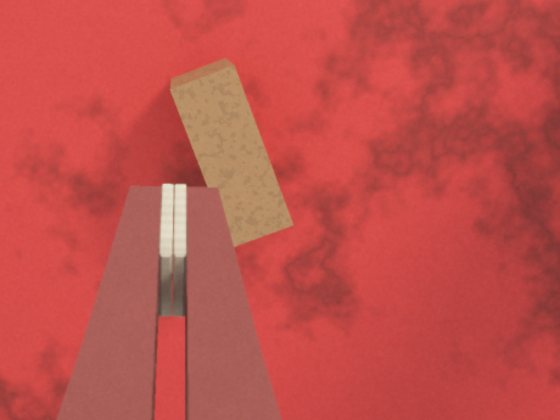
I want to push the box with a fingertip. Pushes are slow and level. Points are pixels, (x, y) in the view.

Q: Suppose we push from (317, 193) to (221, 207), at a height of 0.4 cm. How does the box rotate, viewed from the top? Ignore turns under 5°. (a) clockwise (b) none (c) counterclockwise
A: a
